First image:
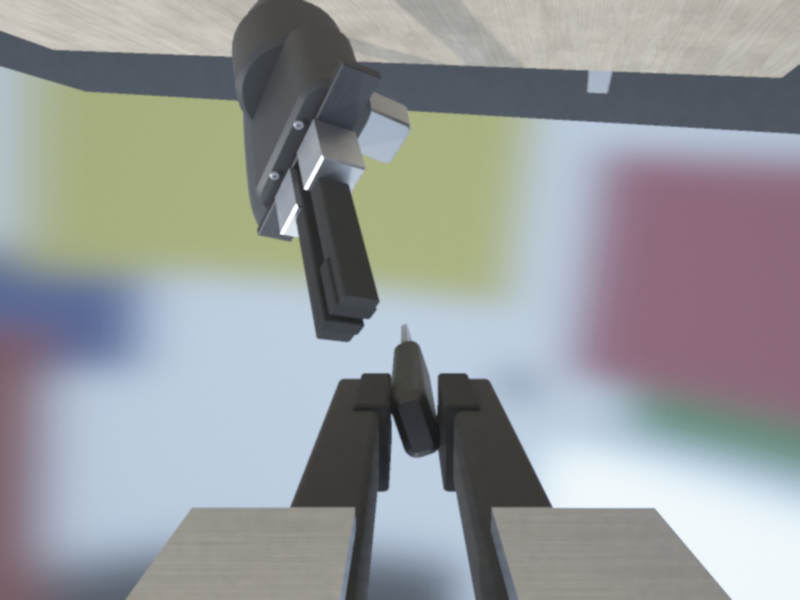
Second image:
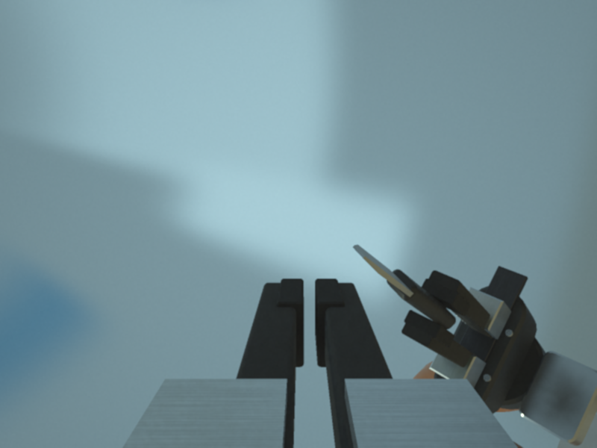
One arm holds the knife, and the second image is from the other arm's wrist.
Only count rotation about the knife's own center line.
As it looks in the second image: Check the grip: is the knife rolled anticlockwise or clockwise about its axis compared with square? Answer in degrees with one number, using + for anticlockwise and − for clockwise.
-18.4

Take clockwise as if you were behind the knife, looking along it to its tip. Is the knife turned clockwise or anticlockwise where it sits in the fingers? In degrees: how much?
18.4 deg anticlockwise
